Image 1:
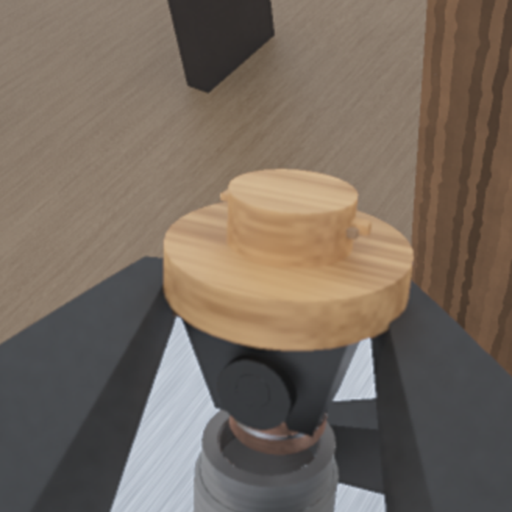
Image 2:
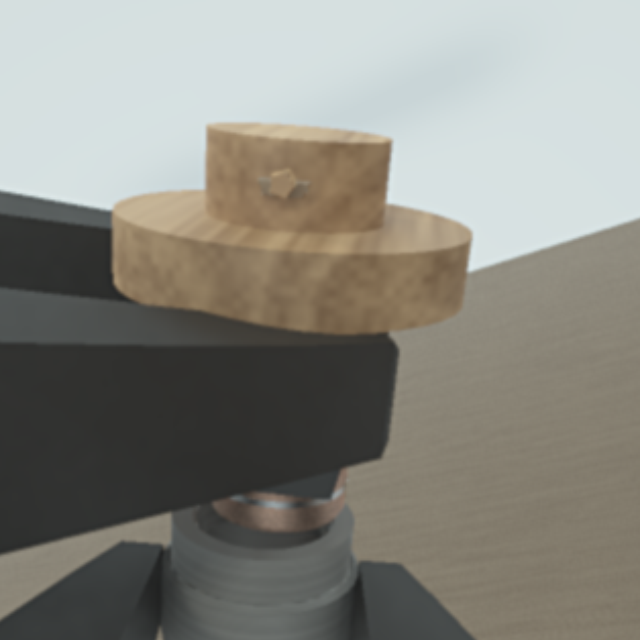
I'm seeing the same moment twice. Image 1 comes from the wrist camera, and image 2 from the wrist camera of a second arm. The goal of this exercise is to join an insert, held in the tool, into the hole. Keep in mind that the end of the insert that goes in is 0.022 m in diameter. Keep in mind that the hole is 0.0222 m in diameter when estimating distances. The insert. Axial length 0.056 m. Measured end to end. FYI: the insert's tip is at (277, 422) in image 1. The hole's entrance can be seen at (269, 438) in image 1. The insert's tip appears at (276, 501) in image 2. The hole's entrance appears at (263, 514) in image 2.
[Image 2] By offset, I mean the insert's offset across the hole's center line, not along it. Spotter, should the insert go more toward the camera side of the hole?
No
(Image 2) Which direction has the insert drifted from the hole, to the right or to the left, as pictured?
It has drifted to the right.
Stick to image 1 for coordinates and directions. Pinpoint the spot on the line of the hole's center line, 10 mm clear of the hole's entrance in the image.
(271, 401)
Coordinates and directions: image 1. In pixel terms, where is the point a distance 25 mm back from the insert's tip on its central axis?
(284, 326)
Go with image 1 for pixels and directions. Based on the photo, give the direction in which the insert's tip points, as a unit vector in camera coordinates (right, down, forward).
[-0.08, 0.93, 0.36]
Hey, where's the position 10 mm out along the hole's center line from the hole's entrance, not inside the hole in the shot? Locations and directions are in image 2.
(266, 458)
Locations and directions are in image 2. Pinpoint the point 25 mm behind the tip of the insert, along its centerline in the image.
(285, 353)
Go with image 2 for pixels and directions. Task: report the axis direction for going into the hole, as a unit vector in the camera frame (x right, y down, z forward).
[-0.07, 0.90, 0.44]
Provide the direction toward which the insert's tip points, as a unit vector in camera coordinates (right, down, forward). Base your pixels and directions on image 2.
[-0.07, 0.90, 0.43]
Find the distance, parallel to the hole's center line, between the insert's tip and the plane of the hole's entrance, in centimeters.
0.31 cm
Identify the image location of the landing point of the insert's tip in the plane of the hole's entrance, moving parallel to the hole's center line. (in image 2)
(275, 518)
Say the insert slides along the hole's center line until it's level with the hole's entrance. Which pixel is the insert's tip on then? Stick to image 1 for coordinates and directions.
(276, 433)
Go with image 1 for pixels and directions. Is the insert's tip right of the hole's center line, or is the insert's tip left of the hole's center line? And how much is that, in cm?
0.17 cm right
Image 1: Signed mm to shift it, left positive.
1.7 mm
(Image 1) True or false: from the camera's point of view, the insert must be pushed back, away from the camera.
False
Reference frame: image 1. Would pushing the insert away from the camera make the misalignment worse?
Yes
